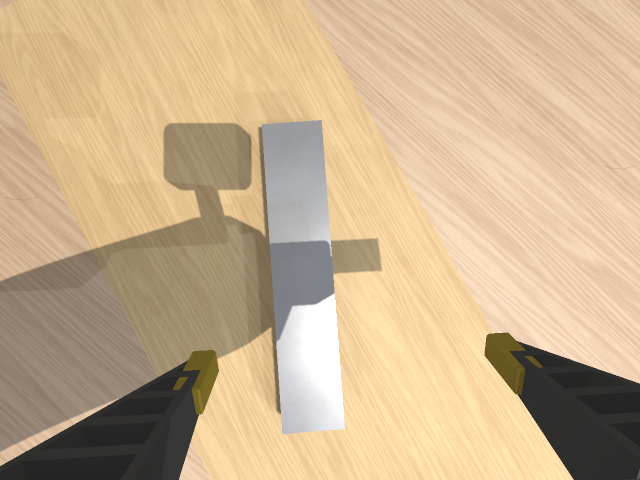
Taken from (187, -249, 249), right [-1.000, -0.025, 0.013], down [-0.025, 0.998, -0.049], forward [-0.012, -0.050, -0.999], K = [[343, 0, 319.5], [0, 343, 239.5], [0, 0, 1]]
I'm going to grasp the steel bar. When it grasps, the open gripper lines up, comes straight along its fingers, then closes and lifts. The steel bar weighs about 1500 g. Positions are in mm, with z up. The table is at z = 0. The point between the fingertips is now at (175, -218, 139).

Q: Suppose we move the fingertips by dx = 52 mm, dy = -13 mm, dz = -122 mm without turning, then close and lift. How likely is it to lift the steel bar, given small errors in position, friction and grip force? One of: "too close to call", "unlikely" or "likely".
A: unlikely

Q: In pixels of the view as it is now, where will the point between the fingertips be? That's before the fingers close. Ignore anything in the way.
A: (255, 280)

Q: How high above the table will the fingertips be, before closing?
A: 16 mm
